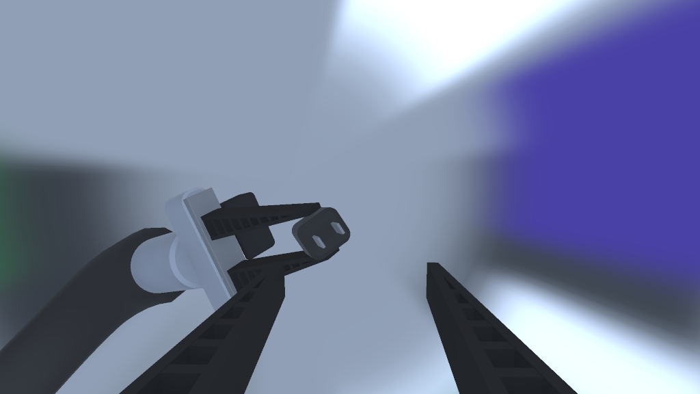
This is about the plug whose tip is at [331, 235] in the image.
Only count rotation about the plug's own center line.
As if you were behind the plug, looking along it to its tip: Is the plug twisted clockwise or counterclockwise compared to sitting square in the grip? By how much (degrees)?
clockwise, 10 degrees
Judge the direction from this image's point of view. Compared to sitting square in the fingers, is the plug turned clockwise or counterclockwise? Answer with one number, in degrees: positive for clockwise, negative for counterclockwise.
-10
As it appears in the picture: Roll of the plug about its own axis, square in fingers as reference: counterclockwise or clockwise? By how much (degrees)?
counterclockwise, 10 degrees
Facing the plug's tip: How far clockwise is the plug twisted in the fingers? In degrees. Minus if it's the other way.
-10
